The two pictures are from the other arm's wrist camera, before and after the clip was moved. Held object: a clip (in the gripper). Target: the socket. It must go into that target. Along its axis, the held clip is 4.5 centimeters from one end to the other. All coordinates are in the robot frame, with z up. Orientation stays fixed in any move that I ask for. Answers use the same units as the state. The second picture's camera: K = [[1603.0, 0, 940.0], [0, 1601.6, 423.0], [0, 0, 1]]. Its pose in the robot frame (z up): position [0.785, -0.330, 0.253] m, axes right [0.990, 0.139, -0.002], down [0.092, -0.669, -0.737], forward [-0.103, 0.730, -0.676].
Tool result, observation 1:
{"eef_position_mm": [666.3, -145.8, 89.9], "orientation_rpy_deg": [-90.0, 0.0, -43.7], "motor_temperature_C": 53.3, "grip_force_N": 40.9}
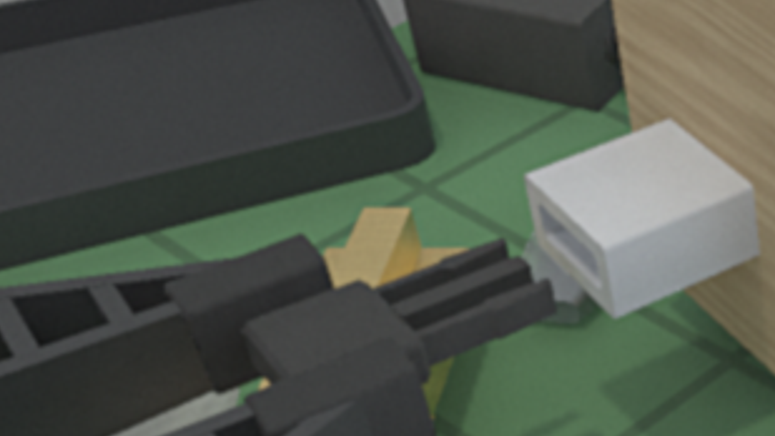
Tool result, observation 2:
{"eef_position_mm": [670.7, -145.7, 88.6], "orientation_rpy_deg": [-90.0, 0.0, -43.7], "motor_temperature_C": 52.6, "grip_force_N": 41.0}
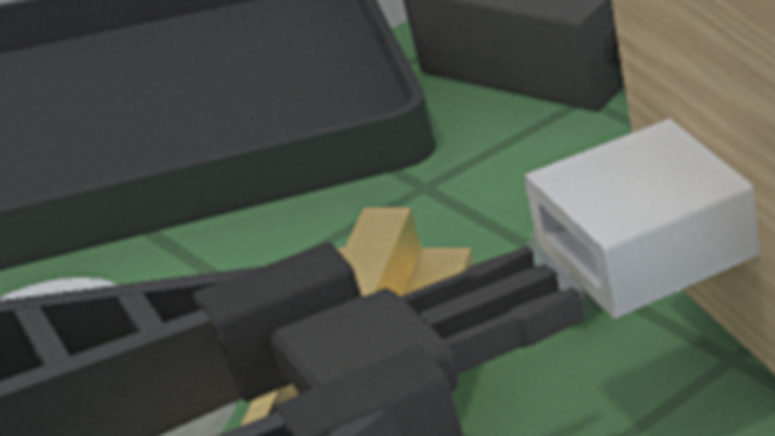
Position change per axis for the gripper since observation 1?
[4.4, 0.1, -1.3]
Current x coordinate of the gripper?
670.7
